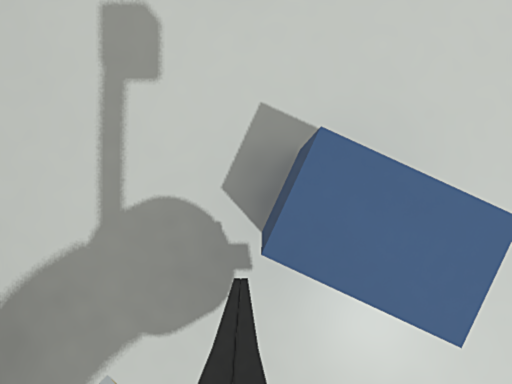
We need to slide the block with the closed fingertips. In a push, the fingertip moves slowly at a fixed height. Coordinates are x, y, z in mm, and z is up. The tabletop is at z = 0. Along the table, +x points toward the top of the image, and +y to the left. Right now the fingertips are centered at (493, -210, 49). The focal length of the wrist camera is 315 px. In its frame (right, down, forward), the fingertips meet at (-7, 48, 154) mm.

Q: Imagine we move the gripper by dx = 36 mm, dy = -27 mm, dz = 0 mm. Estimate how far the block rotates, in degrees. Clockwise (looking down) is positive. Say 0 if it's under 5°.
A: 22

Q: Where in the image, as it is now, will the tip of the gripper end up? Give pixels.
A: (297, 216)

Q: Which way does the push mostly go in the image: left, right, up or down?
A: up

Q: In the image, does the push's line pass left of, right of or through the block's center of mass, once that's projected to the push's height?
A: Left of it

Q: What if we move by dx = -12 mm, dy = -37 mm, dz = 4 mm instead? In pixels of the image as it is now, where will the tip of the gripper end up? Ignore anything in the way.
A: (320, 317)

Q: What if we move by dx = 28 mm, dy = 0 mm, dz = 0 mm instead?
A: (241, 232)

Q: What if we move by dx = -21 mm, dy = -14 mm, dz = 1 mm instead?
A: (271, 333)

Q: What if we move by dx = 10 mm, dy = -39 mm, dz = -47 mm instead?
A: (307, 251)
